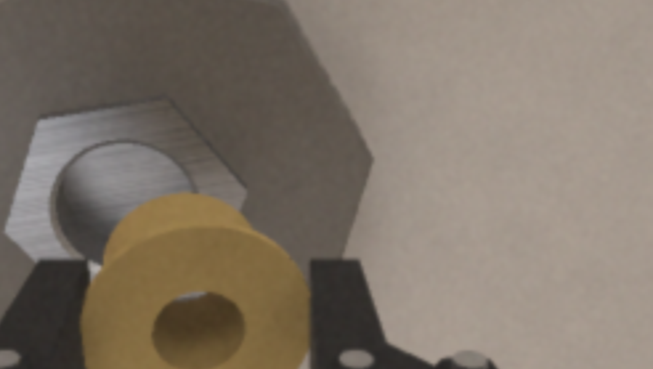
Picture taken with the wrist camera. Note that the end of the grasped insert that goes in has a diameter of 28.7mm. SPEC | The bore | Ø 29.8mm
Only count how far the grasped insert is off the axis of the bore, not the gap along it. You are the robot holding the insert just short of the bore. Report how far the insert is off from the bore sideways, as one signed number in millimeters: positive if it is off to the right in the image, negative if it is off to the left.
+11.4 mm
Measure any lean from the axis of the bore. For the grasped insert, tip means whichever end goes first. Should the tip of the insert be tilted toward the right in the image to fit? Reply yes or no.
yes
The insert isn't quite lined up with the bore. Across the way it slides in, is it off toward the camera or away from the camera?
toward
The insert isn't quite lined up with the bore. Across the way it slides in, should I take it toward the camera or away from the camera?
away
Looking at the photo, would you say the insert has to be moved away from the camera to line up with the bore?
Yes
